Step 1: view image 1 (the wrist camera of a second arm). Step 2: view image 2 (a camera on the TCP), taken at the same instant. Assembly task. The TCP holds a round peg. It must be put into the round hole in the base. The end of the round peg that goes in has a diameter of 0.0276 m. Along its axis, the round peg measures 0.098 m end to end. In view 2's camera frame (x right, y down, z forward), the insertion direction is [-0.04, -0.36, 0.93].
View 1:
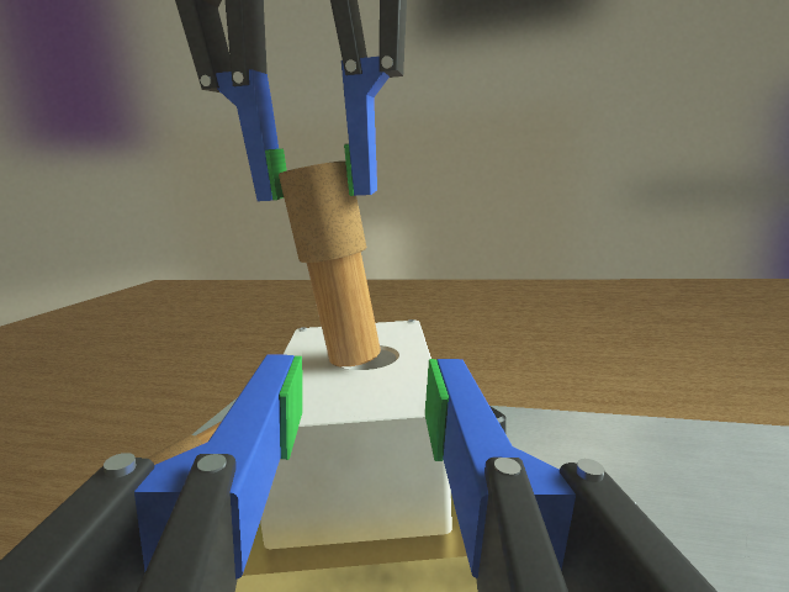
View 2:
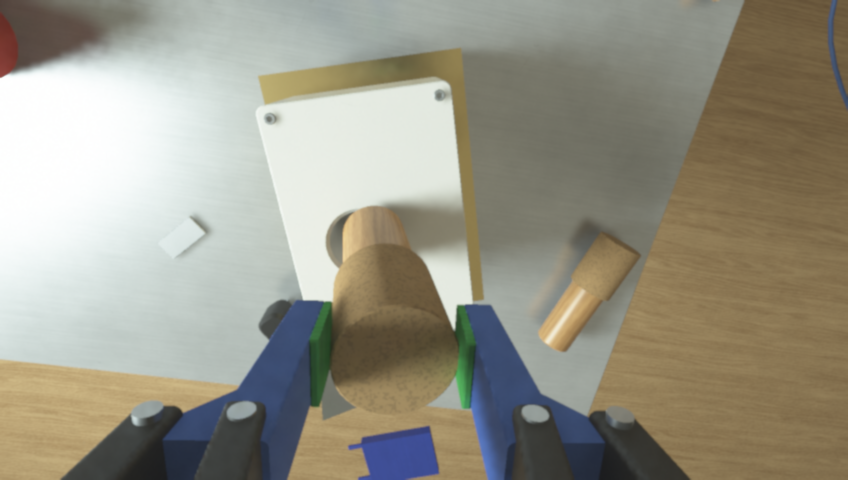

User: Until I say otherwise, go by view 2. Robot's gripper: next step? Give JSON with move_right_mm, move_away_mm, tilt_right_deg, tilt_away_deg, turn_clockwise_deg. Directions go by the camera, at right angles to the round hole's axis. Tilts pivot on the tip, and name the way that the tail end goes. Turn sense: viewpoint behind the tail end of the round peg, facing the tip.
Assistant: {"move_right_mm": -3.9, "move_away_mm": 7.0, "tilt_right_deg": -7, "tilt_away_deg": 2, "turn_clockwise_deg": 0}
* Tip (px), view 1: (355, 357)
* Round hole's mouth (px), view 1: (367, 356)
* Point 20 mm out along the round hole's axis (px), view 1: (364, 321)
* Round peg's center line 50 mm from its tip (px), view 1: (335, 265)
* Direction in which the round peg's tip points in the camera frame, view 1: [0.18, 0.95, 0.24]
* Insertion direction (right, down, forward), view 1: [0.06, 0.97, 0.25]
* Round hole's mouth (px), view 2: (362, 243)
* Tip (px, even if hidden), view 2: (373, 233)
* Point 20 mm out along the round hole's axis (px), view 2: (359, 261)
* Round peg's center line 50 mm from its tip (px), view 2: (382, 281)
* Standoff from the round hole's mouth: 2.5 mm
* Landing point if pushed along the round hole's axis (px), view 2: (373, 231)
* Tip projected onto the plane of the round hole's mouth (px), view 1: (355, 361)
